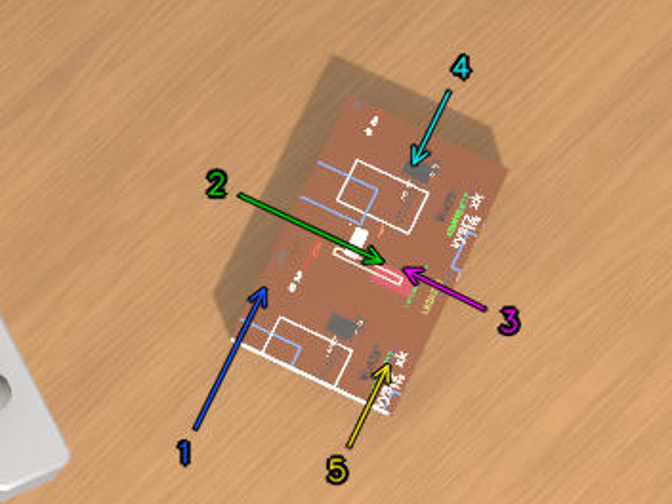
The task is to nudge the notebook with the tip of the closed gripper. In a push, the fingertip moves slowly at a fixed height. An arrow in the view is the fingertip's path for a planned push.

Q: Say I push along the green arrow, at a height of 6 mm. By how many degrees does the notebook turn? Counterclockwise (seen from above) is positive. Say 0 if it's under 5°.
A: 0

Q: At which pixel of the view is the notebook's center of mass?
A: (370, 255)

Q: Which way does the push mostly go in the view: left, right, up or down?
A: right

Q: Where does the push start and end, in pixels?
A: From (240, 195) to (381, 261)
